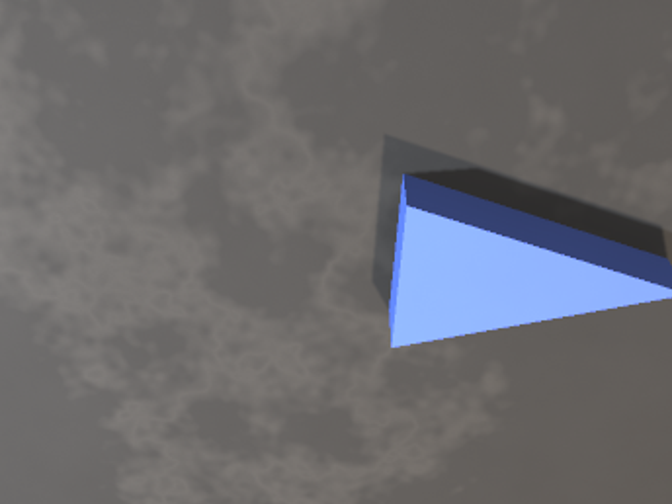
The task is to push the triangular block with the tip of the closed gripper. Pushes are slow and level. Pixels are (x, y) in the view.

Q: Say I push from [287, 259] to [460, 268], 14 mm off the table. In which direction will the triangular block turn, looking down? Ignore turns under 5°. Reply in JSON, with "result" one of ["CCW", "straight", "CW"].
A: {"result": "straight"}
